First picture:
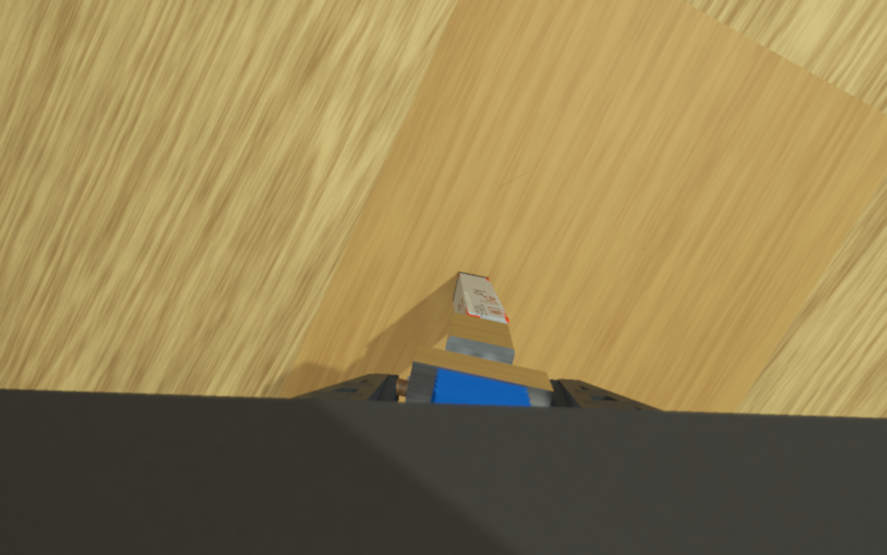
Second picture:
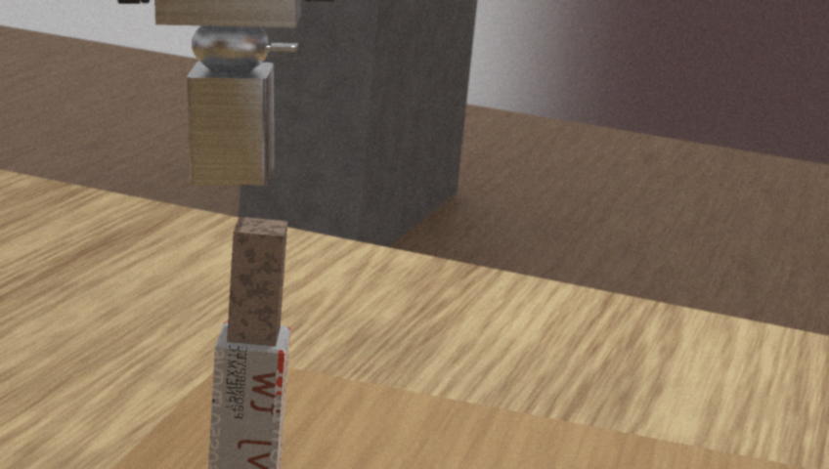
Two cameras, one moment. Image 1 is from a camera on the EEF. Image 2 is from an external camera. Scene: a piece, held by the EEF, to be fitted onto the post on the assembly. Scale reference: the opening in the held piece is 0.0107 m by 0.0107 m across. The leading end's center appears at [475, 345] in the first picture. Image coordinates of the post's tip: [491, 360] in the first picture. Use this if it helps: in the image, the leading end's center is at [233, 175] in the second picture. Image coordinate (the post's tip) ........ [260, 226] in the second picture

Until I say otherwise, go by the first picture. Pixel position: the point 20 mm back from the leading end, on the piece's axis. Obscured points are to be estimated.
[475, 370]
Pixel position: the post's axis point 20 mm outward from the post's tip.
[499, 387]
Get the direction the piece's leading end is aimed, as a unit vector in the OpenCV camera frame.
[0.06, -0.18, 0.98]
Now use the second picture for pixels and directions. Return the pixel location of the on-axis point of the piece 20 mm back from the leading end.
[231, 82]
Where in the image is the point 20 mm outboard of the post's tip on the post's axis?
[266, 134]
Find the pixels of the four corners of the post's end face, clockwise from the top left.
[239, 216], [287, 221], [283, 236], [233, 231]
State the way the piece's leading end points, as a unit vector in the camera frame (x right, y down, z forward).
[-0.02, 0.95, 0.31]
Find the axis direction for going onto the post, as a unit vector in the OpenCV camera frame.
[-0.09, 0.95, 0.31]
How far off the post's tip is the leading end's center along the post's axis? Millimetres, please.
8.7 mm
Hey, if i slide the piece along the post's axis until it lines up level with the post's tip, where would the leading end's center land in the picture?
[230, 214]
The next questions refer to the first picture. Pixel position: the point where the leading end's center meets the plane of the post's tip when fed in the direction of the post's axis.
[473, 335]
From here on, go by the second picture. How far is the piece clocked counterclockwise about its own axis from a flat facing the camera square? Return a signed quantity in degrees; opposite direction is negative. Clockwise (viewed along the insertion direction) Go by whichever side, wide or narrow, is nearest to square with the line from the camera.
-7.1
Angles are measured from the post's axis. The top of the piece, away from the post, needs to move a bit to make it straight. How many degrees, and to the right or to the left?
4.2° to the right
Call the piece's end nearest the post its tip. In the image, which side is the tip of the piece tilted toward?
Right
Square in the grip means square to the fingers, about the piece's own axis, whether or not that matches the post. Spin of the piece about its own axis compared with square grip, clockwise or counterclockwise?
clockwise
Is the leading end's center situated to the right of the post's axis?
no
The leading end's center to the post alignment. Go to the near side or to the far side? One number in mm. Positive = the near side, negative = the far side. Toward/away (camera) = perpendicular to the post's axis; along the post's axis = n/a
+7.2
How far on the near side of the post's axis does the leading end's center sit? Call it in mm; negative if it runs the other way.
-7.2
